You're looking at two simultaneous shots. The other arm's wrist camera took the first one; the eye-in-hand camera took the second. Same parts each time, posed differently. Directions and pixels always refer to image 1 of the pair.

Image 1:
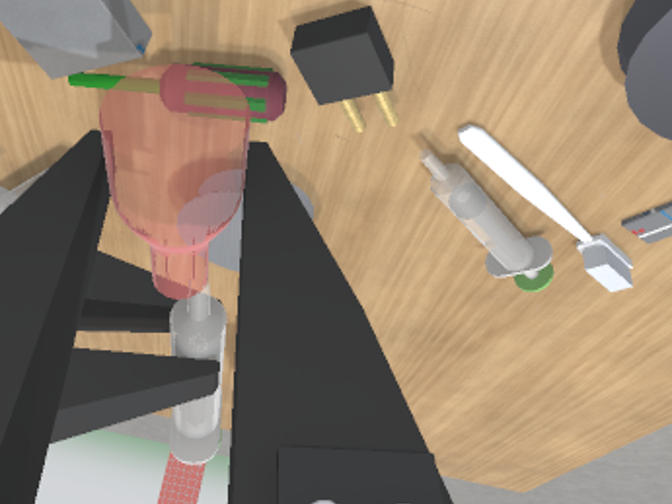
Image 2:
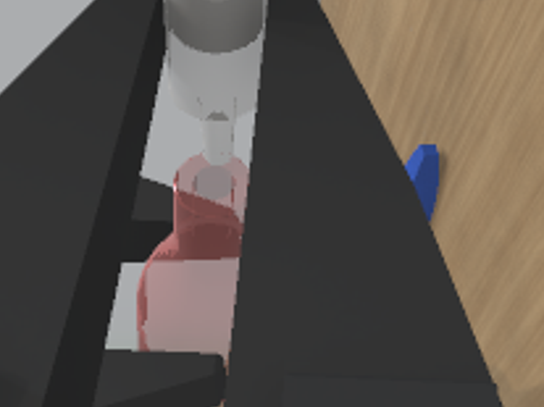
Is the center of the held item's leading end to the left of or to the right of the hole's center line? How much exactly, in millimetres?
4 mm right
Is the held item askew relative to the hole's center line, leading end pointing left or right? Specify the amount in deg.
0°
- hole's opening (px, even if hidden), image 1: [180, 275]
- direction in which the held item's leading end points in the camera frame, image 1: [0.08, -0.69, -0.72]

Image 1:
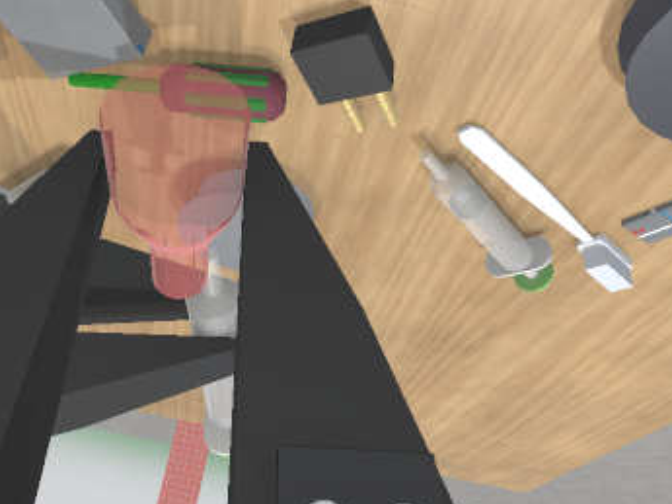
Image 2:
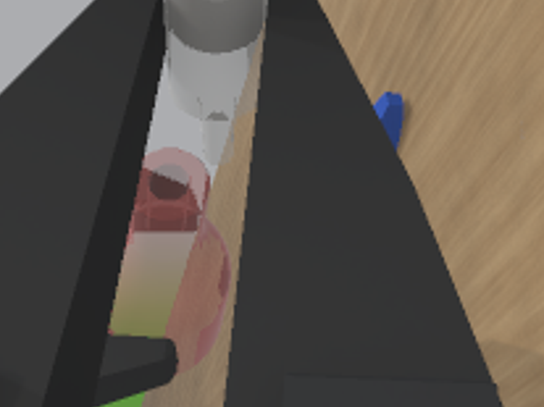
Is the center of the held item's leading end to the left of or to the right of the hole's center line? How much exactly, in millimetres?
6 mm right
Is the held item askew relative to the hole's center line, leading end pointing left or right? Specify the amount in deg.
6° left
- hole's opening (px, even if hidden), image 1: [180, 275]
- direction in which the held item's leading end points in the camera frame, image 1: [-0.03, -0.74, -0.68]

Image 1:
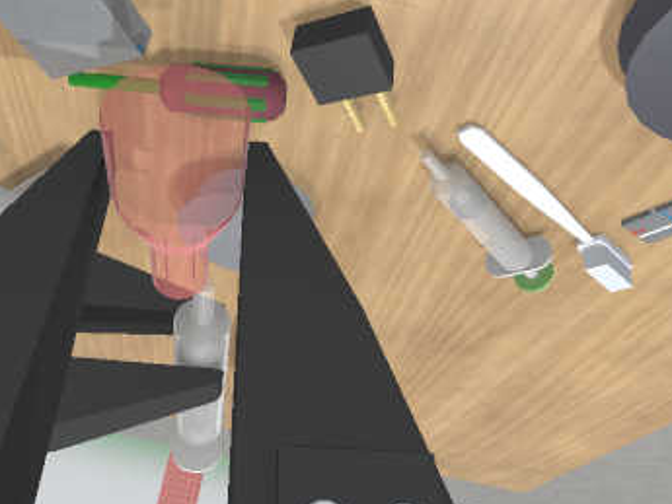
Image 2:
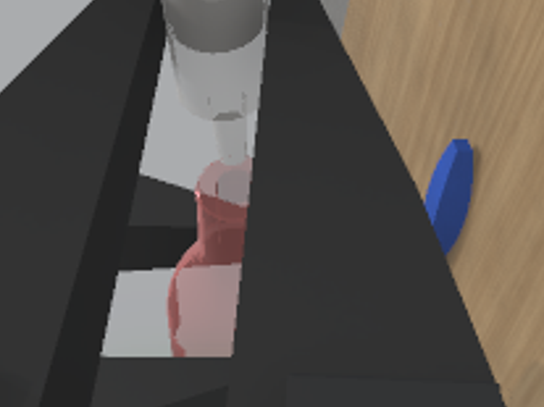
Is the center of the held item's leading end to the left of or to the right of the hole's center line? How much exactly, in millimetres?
5 mm right
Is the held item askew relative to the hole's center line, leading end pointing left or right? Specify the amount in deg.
0°
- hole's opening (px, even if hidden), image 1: [180, 275]
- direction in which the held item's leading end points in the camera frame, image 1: [0.08, -0.70, -0.71]

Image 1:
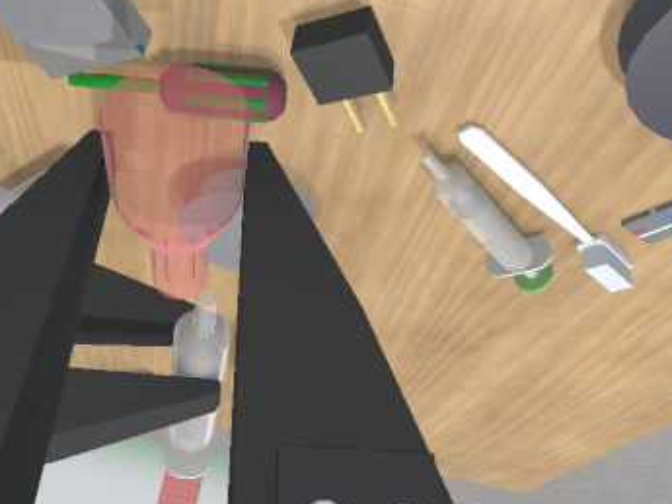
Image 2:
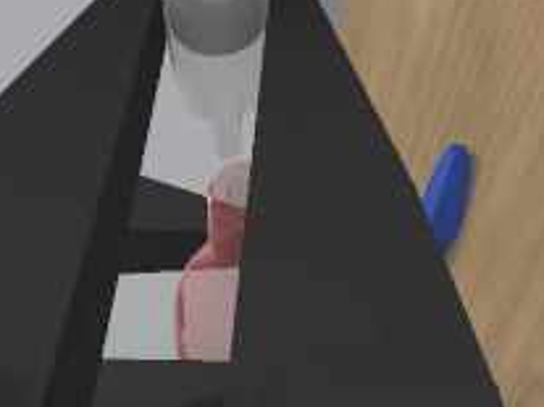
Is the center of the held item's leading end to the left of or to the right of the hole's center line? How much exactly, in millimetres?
6 mm right
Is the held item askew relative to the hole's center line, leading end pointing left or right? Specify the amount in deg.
3° right
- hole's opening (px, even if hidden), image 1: [180, 275]
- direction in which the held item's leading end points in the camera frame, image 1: [0.13, -0.69, -0.72]

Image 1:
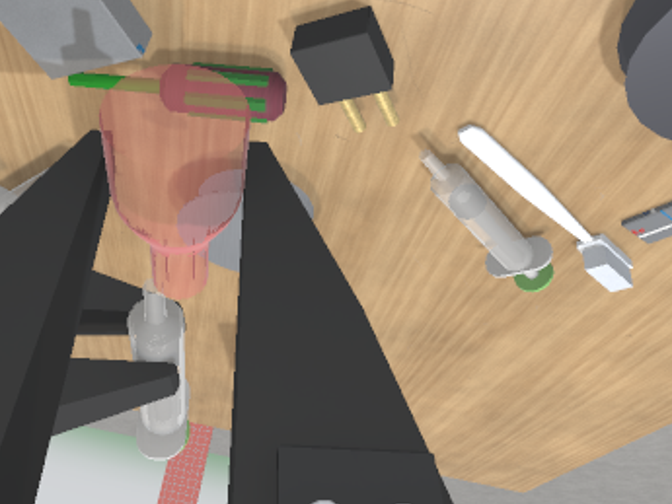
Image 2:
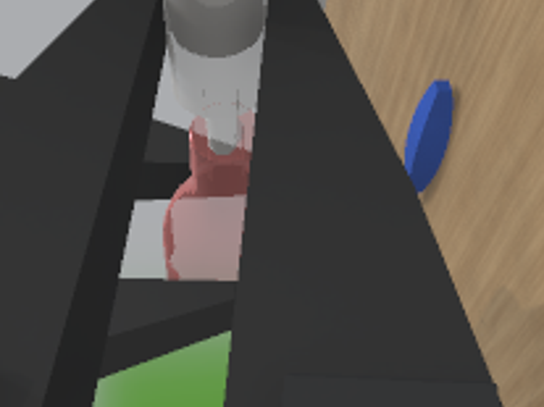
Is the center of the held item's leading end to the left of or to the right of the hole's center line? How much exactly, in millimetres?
6 mm left
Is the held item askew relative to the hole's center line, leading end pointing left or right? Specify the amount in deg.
0°
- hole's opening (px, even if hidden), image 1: [180, 275]
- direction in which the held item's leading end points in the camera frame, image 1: [0.08, -0.67, -0.74]
